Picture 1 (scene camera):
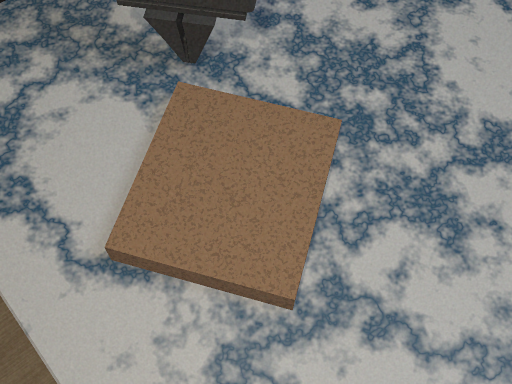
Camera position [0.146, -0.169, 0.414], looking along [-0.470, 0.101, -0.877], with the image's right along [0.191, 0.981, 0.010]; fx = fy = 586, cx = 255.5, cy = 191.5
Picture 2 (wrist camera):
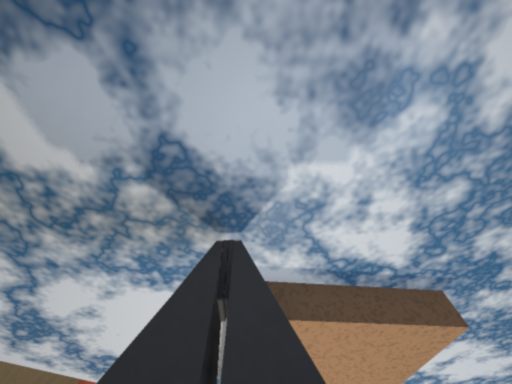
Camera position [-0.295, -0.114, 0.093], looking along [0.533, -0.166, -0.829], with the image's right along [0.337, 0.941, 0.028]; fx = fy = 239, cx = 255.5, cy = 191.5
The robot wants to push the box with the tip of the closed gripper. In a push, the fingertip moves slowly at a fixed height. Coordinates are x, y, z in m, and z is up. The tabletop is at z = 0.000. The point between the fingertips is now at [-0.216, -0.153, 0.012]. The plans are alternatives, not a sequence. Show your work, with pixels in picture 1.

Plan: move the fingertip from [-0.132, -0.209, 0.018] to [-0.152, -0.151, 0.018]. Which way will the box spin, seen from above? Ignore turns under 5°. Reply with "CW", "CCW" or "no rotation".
Center of mass: [231, 187]
Path: [136, 138] to [204, 109]
Looking along the push, its line passes 0.074 m left of the center of mass.
Pushing on the left turns it clockwise.
Answer: CW

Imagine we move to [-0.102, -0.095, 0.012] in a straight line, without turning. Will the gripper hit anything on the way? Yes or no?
Path of the gripper's tip: [191, 56] to [281, 152]
Height above the table: 0.012 m to 0.012 m
After 0.049 m, a finger hits the box at [209, 89].
Answer: Yes

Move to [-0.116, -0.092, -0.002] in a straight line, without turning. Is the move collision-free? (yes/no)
Path of the gripper's tip: [191, 56] to [280, 146]
Height above the table: 0.012 m to -0.002 m
After 0.052 m, a finger hits the box at [212, 89].
Answer: no
